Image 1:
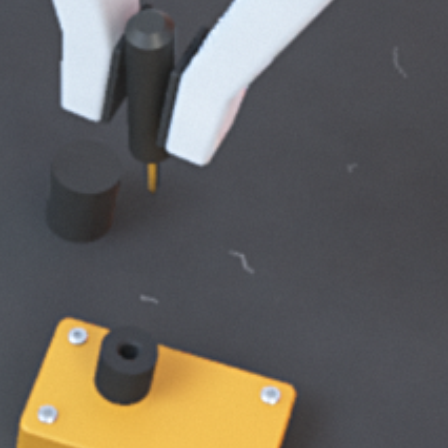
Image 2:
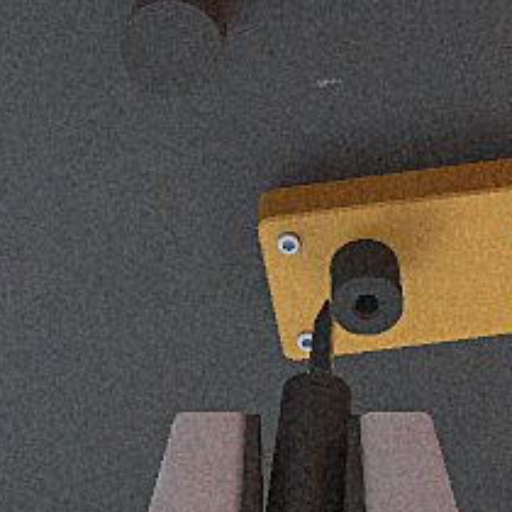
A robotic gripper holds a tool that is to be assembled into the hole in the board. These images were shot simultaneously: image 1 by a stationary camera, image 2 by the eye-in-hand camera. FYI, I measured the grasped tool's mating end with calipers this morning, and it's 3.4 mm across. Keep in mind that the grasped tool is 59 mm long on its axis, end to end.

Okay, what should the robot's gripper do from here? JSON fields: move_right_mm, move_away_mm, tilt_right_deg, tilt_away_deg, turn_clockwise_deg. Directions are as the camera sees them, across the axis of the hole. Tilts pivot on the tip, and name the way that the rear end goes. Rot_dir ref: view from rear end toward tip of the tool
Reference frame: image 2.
{"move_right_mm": 6.6, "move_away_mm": 21.6, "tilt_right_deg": 6, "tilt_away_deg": -9, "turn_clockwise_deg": 0}
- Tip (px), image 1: [152, 195]
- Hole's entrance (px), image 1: [129, 349]
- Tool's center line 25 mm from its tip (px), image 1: [151, 127]
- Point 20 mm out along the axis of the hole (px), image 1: [141, 296]
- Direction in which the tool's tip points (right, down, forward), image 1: [0.13, 0.44, 0.89]
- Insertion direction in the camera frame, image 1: [-0.02, 0.53, 0.85]
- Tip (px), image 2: [327, 299]
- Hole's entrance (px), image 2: [367, 306]
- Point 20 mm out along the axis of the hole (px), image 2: [373, 376]
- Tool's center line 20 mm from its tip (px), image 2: [316, 400]
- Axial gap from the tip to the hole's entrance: 27 mm
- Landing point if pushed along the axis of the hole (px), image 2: [324, 207]
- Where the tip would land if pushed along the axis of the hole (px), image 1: [136, 272]

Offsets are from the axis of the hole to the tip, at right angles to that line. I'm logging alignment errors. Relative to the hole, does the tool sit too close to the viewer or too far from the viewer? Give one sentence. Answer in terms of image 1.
It sits too far from the viewer.

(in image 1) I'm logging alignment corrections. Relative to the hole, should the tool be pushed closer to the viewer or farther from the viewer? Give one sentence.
It should be pushed closer to the viewer.
